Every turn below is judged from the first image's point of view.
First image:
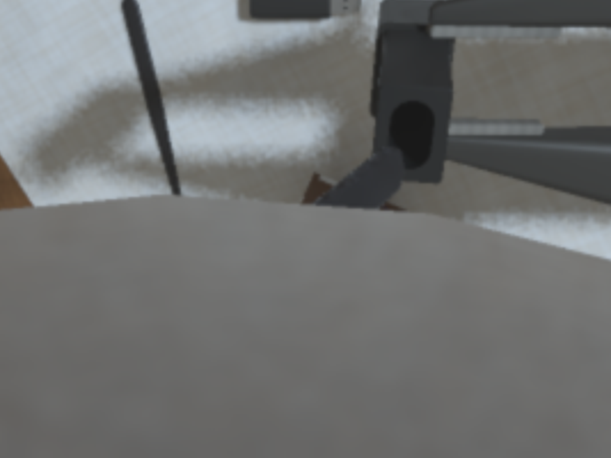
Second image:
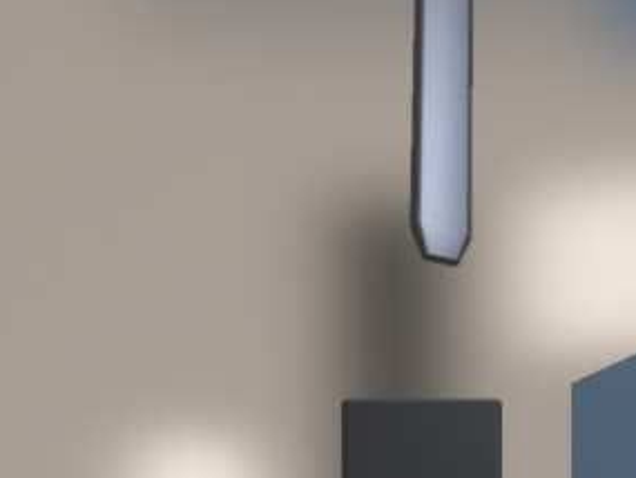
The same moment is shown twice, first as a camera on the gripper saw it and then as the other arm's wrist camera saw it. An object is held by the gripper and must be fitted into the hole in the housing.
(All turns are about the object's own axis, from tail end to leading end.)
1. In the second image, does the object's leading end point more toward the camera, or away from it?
Toward
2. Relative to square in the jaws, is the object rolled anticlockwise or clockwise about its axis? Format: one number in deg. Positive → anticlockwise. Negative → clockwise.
18.0
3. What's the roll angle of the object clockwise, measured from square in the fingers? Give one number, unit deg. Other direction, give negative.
-18.0
